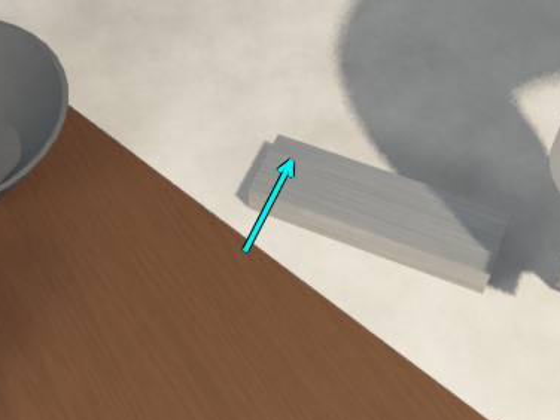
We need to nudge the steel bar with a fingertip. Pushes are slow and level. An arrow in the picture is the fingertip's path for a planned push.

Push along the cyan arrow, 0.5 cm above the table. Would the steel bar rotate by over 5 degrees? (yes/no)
yes
